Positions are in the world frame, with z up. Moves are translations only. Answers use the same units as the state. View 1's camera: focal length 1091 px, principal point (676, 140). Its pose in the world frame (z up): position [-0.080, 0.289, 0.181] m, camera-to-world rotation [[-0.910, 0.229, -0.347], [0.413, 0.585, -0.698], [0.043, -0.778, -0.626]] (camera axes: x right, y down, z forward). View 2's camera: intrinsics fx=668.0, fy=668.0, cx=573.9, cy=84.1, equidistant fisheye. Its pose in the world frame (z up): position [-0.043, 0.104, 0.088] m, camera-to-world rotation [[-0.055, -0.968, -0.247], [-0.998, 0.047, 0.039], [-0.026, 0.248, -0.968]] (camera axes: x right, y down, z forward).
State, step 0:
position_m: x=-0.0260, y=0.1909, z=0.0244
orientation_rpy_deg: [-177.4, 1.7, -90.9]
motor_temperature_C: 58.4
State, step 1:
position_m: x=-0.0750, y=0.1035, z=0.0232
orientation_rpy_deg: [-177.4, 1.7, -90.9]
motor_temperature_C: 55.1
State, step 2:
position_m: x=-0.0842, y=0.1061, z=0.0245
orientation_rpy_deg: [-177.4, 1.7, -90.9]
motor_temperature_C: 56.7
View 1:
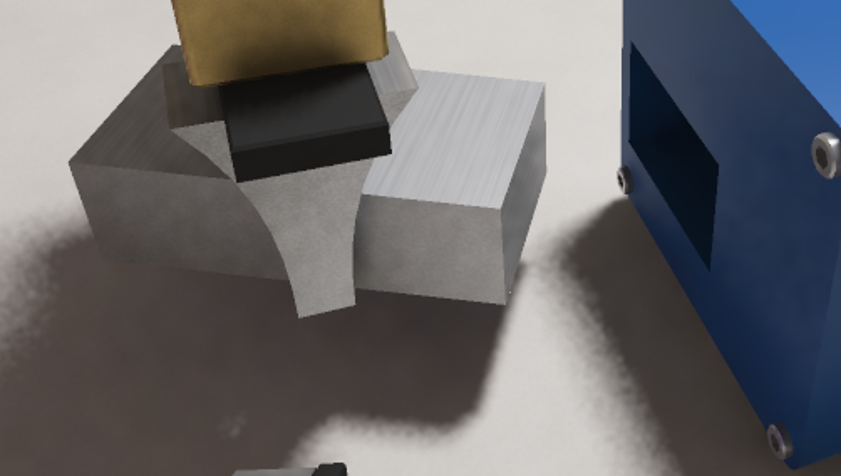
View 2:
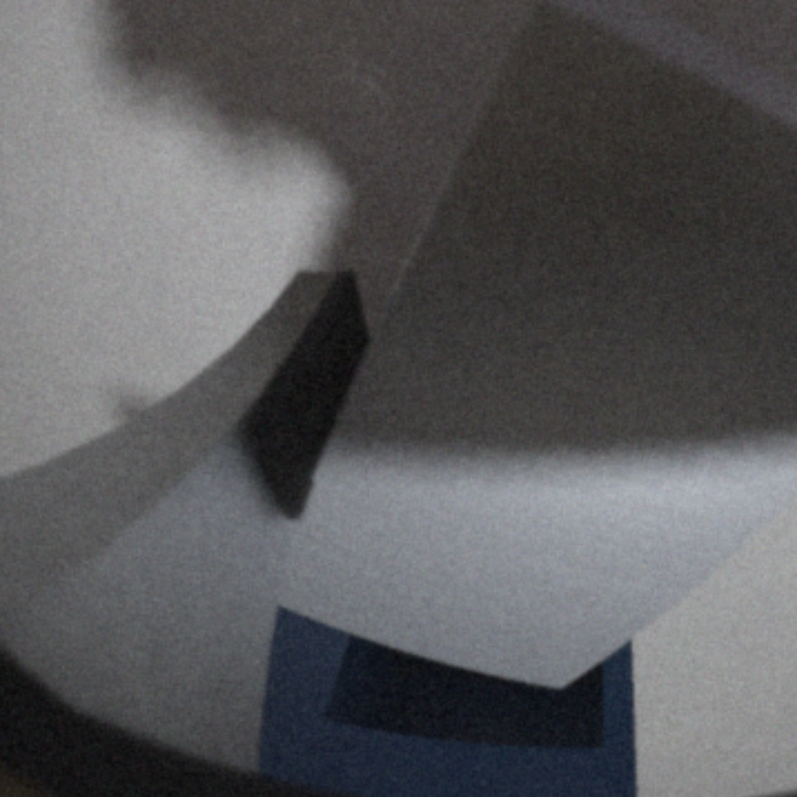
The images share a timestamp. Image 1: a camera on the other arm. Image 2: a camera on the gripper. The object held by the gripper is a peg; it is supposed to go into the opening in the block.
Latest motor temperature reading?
56.7 C
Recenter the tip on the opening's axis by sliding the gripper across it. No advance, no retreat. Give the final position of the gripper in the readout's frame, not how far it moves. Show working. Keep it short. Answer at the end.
Now at x=-0.0842, y=0.1061, z=0.0245
Move by x=0.0000, y=-0.0011, z=-0.0005
x: -0.0842 + 0.0000 = -0.0842
y: 0.1061 - 0.0011 = 0.1050
z: 0.0245 - 0.0005 = 0.0240
Final answer: x=-0.0842, y=0.1050, z=0.0240
